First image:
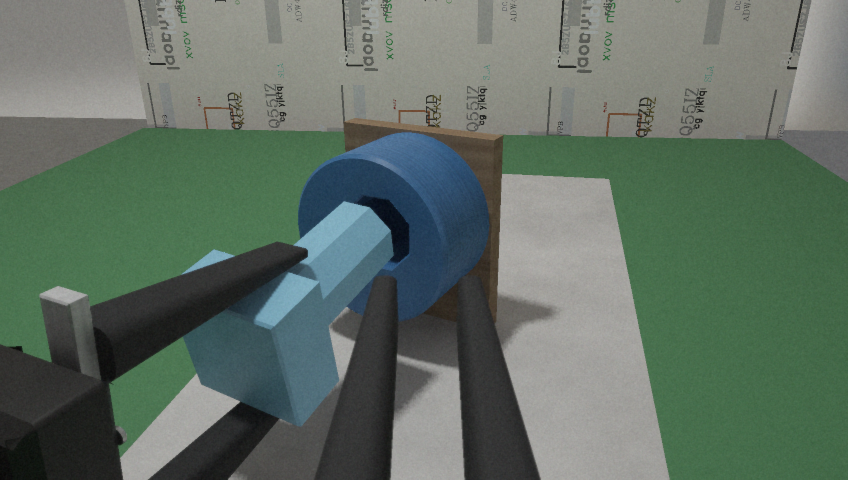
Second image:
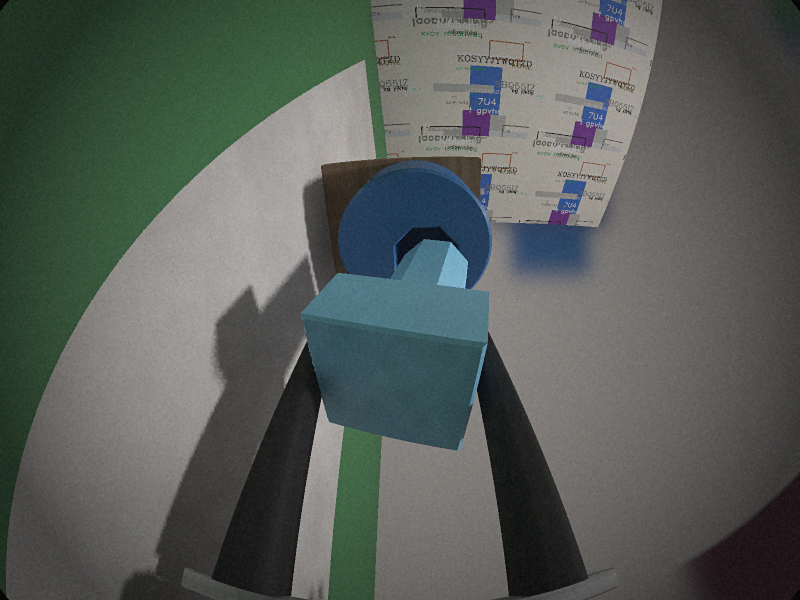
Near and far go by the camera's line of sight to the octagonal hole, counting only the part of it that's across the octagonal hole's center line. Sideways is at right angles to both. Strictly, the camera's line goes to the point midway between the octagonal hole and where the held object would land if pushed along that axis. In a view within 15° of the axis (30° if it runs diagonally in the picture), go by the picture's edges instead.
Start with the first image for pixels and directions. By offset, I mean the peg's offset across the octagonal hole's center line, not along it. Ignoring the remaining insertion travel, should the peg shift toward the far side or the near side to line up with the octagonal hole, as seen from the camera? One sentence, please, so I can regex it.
It should shift toward the far side.

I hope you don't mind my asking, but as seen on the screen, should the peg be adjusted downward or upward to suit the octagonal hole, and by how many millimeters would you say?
Downward, 3 mm

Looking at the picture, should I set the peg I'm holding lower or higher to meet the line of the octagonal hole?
lower

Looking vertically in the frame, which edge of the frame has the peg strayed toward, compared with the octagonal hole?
The top edge

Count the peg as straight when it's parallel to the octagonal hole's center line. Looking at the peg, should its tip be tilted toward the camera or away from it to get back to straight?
away

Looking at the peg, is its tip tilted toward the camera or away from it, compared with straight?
toward

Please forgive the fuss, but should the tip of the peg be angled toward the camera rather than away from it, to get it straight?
No

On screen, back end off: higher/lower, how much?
Lower, 10°

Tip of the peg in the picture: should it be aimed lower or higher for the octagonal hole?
lower
